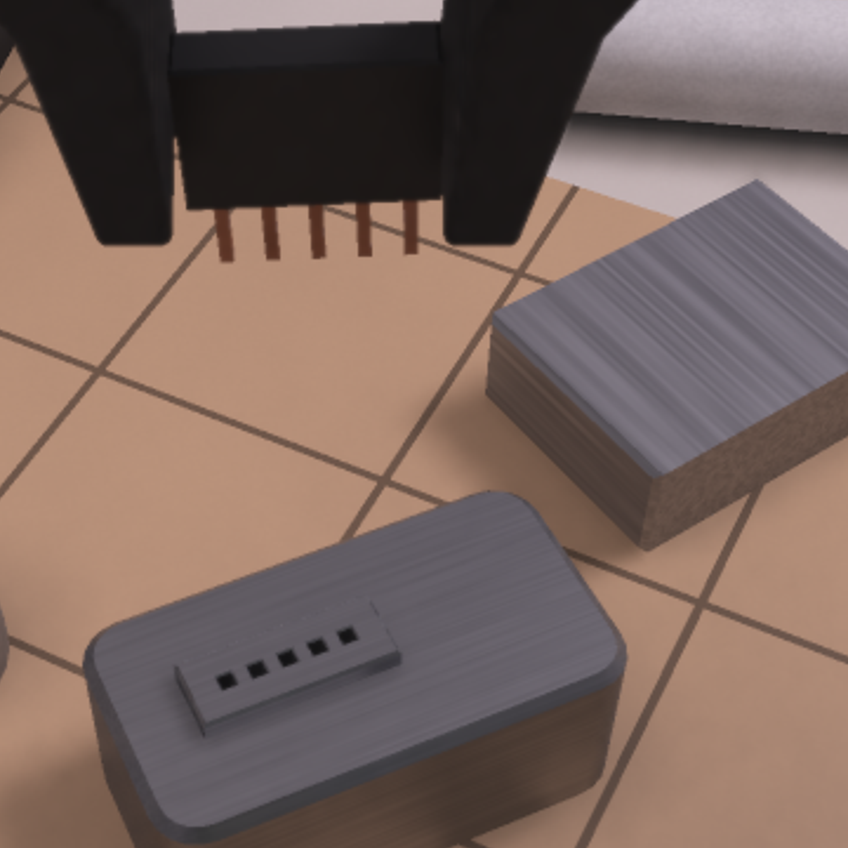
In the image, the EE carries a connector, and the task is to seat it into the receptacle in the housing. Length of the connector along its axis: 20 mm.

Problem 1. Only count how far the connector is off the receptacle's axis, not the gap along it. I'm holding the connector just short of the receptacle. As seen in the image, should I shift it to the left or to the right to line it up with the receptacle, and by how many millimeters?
To the left, 3.9 mm
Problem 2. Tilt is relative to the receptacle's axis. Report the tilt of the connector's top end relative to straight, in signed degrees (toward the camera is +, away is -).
+2°
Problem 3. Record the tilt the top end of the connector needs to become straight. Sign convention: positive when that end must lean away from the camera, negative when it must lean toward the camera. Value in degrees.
2°
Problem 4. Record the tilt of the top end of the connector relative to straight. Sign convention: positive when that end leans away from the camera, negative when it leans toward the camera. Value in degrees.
-2°
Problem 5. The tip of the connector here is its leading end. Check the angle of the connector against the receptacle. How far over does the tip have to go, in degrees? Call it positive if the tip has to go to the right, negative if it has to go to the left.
-2°
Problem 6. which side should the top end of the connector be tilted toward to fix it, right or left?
right
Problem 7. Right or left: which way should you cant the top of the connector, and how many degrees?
Right, 2 degrees
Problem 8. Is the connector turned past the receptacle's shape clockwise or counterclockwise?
clockwise
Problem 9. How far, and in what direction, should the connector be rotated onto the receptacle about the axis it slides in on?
24 degrees counterclockwise
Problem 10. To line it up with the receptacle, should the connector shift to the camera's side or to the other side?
the other side
